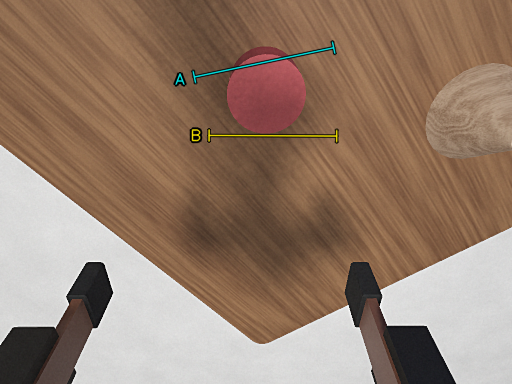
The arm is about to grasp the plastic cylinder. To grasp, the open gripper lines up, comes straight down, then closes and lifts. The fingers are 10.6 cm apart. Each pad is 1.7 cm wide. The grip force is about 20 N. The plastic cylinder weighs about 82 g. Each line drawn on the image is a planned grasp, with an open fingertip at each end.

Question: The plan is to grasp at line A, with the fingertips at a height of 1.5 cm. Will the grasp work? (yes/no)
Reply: yes
